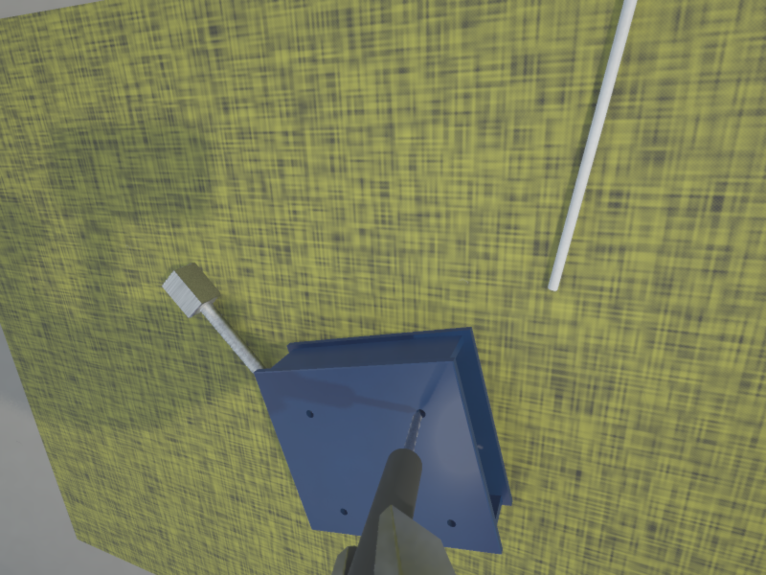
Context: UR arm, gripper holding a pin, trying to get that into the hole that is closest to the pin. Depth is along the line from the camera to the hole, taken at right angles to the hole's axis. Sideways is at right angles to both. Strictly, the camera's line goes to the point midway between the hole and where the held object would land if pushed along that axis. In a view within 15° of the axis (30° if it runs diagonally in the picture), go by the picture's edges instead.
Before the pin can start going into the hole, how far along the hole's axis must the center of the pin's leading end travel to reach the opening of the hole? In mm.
0.6 mm

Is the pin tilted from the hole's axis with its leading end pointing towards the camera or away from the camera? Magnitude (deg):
Away, 17 degrees

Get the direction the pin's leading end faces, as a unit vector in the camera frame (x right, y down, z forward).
[0.18, -0.13, 0.97]

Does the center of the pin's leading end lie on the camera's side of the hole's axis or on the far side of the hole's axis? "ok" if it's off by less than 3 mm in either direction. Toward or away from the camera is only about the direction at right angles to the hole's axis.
ok

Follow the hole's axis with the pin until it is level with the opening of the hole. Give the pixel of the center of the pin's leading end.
(419, 411)

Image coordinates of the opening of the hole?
(420, 413)

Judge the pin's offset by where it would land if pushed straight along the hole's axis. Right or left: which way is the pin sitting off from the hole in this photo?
left

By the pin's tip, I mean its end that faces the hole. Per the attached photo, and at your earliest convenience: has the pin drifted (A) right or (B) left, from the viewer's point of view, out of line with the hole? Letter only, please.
B

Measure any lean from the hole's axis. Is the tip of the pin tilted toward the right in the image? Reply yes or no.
no
